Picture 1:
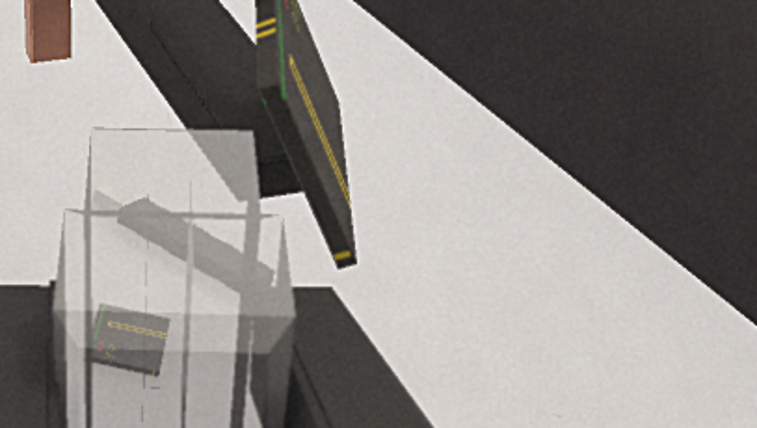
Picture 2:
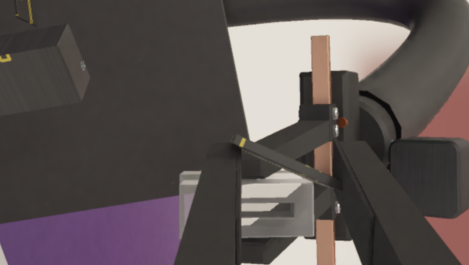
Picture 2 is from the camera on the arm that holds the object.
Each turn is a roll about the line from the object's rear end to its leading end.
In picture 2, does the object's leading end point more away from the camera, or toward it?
Away

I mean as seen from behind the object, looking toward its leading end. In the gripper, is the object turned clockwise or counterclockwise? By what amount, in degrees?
Clockwise, 24°

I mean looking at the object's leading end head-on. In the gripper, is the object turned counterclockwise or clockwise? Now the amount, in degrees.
Counterclockwise, 24°

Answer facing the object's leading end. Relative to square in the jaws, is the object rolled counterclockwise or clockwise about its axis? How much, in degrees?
Counterclockwise, 24°

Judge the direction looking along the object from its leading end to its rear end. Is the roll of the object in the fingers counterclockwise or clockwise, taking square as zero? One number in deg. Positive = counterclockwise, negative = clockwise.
24
